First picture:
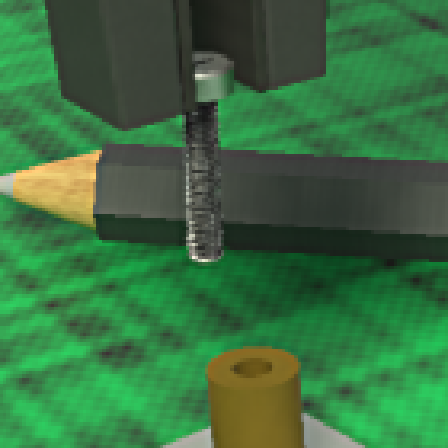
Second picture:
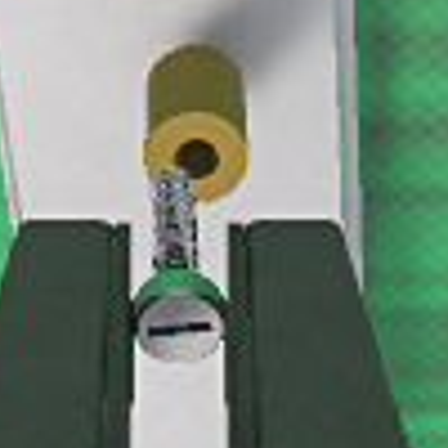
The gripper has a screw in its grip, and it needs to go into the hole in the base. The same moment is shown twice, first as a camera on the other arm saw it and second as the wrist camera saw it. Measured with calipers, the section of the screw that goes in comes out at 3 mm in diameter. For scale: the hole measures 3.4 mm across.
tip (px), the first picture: [205, 255]
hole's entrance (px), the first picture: [252, 367]
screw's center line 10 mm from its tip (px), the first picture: [201, 141]
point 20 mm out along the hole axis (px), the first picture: [235, 140]
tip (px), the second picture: [172, 184]
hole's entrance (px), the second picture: [196, 159]
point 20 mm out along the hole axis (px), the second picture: [198, 311]
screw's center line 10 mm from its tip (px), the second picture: [176, 266]
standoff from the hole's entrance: 9 mm
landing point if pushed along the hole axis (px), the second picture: [172, 119]
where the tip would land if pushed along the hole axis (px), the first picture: [214, 359]

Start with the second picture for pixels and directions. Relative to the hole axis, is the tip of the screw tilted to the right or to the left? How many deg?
2 deg left

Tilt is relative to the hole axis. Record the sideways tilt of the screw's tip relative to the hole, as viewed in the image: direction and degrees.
Left, 2°

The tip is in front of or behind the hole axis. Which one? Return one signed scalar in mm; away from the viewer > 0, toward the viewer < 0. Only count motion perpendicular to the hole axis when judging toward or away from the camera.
-3

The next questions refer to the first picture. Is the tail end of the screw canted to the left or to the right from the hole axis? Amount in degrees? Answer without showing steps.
2 deg right

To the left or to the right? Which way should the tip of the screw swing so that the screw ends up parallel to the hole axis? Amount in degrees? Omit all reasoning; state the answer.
2 deg right
